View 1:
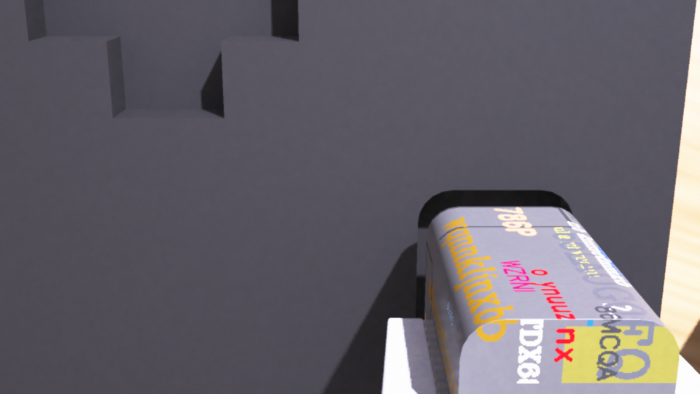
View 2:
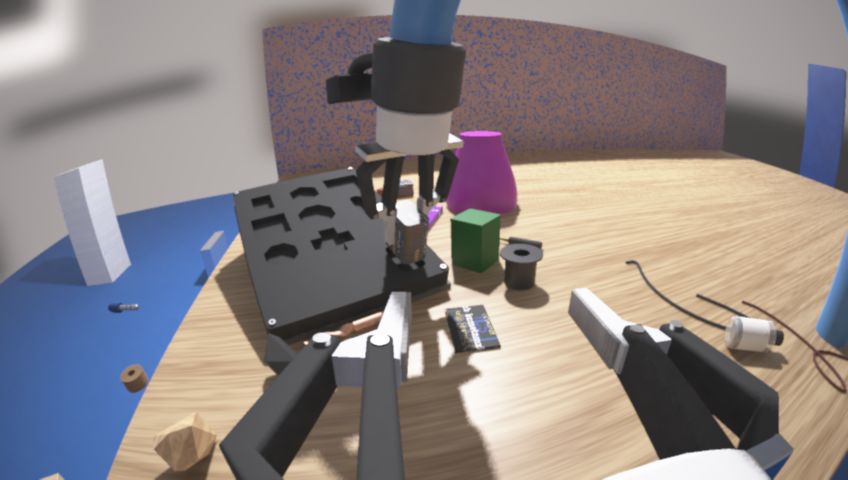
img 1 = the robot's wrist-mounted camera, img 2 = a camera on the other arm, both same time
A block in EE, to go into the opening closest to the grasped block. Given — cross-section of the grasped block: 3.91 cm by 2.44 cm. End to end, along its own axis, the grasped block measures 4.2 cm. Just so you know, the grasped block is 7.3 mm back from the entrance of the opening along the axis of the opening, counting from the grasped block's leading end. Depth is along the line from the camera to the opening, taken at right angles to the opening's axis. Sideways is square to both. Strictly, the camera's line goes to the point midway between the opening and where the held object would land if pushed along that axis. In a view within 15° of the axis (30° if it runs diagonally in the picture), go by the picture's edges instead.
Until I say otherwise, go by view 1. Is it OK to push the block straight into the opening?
Yes. It's lined up and straight, so guide it straight in.
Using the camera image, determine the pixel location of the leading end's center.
(498, 320)
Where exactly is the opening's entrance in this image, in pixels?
(491, 303)
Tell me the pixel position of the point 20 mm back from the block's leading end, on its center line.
(522, 380)
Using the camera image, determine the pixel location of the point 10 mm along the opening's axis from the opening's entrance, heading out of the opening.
(501, 328)
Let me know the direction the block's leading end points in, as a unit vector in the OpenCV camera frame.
[0.00, -0.28, 0.96]
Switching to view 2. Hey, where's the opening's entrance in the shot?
(404, 256)
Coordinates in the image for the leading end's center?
(405, 250)
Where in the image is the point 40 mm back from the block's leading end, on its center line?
(407, 213)
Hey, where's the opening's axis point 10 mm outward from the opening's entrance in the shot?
(405, 247)
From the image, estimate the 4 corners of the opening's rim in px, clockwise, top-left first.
(383, 248), (406, 241), (427, 264), (403, 272)
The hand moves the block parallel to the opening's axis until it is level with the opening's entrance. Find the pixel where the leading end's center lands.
(404, 256)
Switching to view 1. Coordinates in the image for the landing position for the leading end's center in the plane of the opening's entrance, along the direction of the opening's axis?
(491, 302)
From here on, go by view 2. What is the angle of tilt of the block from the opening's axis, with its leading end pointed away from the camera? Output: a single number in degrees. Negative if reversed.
0.0
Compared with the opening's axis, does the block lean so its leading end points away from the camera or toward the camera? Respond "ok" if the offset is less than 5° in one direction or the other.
ok
